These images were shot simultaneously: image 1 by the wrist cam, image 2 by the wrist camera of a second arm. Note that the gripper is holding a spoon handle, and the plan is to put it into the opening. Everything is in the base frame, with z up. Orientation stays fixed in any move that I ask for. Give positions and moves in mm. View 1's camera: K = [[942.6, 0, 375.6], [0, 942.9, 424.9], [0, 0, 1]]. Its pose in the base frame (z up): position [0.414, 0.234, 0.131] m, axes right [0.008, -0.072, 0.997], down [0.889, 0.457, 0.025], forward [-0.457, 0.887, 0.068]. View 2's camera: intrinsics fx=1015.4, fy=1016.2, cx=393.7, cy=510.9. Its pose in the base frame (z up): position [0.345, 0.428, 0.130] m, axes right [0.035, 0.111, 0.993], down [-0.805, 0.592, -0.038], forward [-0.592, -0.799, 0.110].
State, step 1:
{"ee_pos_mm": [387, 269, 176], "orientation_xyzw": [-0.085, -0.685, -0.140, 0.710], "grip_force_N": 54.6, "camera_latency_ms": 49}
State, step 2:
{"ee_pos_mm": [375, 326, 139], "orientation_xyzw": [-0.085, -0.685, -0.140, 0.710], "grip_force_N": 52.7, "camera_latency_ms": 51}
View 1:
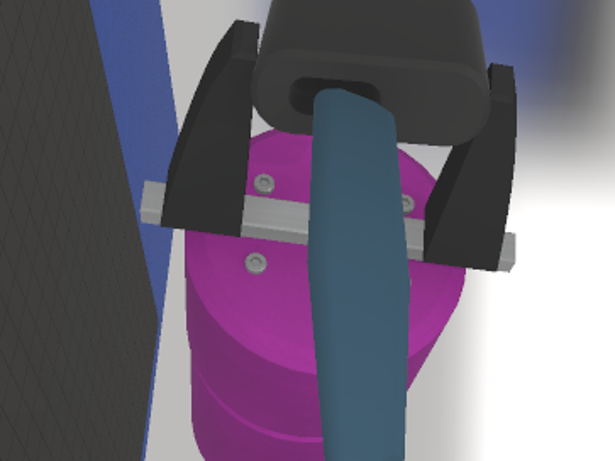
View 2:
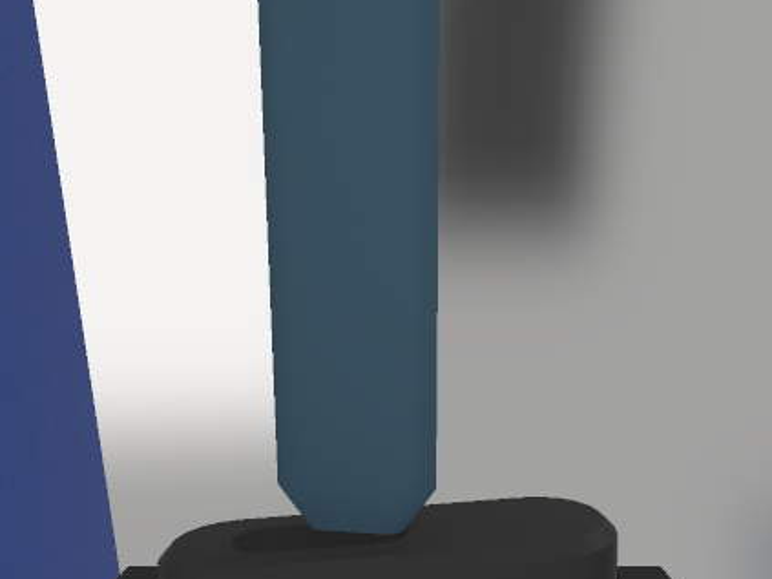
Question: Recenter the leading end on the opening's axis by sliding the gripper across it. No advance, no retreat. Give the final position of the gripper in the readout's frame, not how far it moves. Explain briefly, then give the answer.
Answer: Now at [375, 326, 139]
Move by [0, 0, -3]
x: 375 + 0 = 375
y: 326 + 0 = 326
z: 139 - 3 = 136
Answer: [375, 326, 136]
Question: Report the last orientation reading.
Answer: [-0.085, -0.685, -0.140, 0.710]
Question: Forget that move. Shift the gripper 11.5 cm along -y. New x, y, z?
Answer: [375, 211, 139]
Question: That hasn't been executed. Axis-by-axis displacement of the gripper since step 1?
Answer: [-12, 57, -37]
